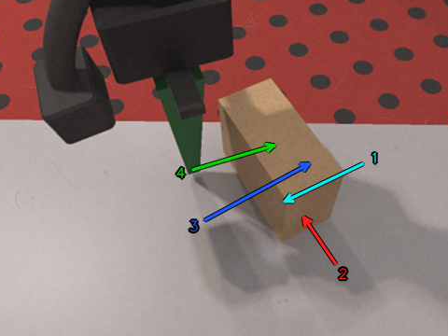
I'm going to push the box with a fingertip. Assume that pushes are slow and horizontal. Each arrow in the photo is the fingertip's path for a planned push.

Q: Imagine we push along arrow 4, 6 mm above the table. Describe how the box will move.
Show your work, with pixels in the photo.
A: The push goes from [193, 169] to [274, 145].
In the photo, it goes mostly right.
The center of mass is at [276, 160]. Projected to the push's height, it's at [274, 178].
The push's line passes above the center of mass.
Pushing right, above the center of mass, turns it clockwise.
Answer: It slides, and turns clockwise by about 45° (seen from above).
